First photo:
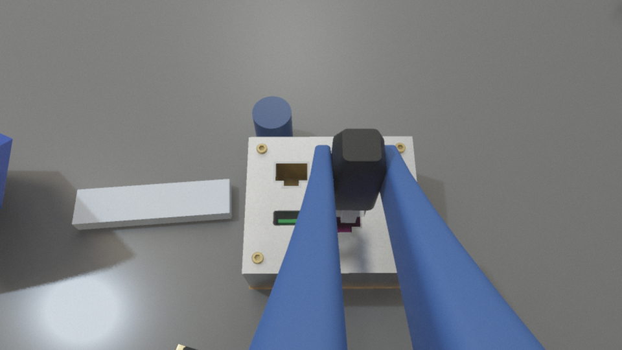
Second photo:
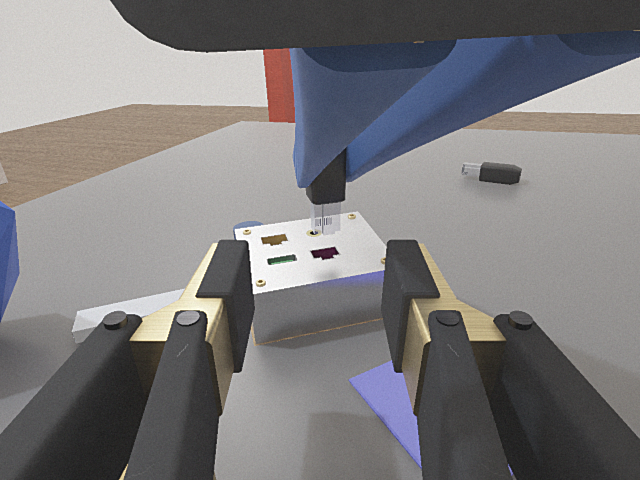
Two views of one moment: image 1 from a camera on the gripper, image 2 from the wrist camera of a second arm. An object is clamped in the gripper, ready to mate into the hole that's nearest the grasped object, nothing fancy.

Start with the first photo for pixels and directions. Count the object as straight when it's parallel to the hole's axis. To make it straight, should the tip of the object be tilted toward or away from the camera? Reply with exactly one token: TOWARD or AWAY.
AWAY
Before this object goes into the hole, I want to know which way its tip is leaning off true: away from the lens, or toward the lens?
Toward the lens
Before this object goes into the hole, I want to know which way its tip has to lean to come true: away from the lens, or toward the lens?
Away from the lens
